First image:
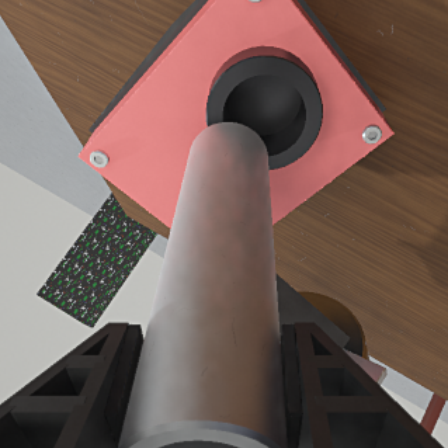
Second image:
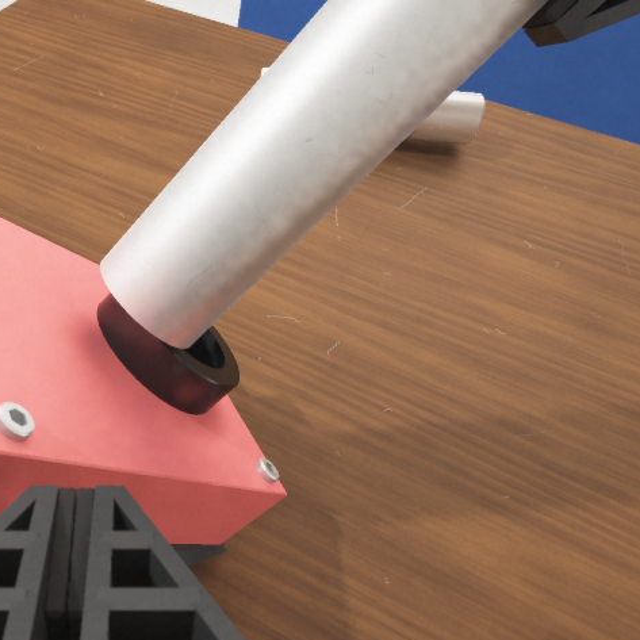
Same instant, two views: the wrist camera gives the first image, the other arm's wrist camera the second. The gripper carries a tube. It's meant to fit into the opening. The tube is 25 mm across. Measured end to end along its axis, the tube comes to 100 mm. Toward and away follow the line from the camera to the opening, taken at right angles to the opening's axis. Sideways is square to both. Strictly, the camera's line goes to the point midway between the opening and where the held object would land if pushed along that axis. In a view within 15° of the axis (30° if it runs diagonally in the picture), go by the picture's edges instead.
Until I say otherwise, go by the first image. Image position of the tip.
[228, 160]
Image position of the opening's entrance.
[264, 118]
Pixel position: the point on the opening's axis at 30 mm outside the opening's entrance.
[266, 164]
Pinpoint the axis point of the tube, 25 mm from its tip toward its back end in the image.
[225, 201]
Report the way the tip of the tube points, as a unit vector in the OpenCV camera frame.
[0.00, -0.63, 0.78]
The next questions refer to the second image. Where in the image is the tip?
[147, 302]
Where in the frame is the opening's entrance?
[185, 326]
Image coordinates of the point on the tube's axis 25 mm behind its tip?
[235, 210]
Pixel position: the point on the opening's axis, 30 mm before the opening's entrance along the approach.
[284, 228]
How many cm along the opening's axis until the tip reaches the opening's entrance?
0.23 cm
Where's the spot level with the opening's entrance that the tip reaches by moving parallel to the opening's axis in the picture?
[140, 310]
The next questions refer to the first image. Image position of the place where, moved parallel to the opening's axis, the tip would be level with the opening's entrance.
[229, 157]
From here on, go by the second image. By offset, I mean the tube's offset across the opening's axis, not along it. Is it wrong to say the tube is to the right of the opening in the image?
Yes
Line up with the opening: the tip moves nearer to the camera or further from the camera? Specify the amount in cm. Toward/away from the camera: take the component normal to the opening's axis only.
1.41 cm further
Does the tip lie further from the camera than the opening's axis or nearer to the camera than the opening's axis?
nearer
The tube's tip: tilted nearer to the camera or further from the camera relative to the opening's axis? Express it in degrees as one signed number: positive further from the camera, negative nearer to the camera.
-1
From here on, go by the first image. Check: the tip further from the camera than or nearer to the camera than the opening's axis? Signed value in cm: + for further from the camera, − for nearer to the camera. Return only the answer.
1.31
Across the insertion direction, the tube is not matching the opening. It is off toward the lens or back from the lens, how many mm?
Back from the lens, 13.1 mm.
